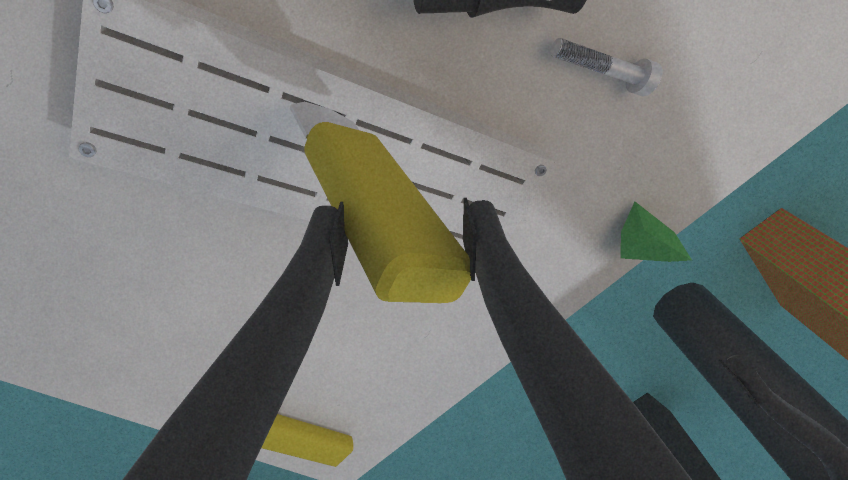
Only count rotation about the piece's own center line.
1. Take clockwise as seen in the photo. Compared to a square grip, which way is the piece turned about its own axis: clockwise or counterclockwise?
clockwise

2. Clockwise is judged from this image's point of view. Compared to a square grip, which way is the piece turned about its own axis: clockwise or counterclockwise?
clockwise

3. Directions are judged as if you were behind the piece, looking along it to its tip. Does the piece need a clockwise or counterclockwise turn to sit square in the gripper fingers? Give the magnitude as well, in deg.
counterclockwise, 28°
